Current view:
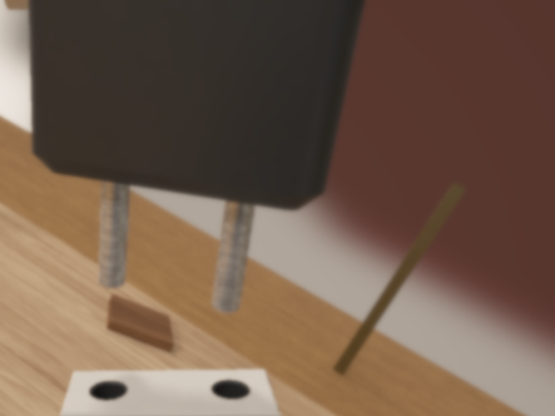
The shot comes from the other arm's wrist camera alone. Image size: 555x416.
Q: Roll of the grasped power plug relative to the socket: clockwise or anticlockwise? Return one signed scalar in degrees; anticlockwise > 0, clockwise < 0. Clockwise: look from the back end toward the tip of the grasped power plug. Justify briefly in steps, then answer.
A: Across its tip, its midline runs from [99, 282] to [238, 311]
Matched to the socket, that would run from [94, 290] to [239, 301]
So it's rolled about 17° clockwise
So: -17
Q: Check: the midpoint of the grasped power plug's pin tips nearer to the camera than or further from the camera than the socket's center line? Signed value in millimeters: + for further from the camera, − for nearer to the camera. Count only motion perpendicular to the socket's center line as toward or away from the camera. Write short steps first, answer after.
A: Tip at [166, 296], socket at [169, 389]
Gap along the axis ≈ 12.6 mm
Pushed straight in, it lands at [167, 366]
Its miss has a component of 23.6 px further from the camera
Scale that way ≈ 3.1 px/mm
Offset = 23.6 / 3.1 = 7.6 mm
So: 7.6
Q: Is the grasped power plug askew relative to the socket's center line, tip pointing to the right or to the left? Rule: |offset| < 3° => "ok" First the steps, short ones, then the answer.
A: Tip at [166, 296]
30 mm back along its center line: [185, 97]
If it were straight, that would be at [164, 96]
The difference has a component of 20.5 px to the right
At about 7.27 px/mm, that's 20.5 / 7.27 = 2.8 mm
Its back end leans asin(2.8 / 30) = 5° that way, so its tip points to the left
So: Left
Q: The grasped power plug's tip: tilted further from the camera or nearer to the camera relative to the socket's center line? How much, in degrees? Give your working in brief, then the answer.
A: If it were straight, the grasped power plug would be seen about 69° from end-on
It's seen about 65° from end-on
Its back end leans 69 - 65 = 4° nearer to the camera, so its tip points further from the camera
So: Further, 4°
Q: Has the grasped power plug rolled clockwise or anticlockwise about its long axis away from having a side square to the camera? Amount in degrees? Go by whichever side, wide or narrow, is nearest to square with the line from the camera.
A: Clockwise, 15°
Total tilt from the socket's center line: 7°
